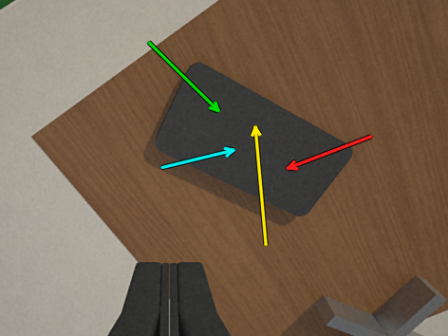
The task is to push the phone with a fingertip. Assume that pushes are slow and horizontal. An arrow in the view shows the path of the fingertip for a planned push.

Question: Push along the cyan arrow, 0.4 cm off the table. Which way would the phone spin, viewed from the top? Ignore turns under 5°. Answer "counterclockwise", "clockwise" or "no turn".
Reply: clockwise
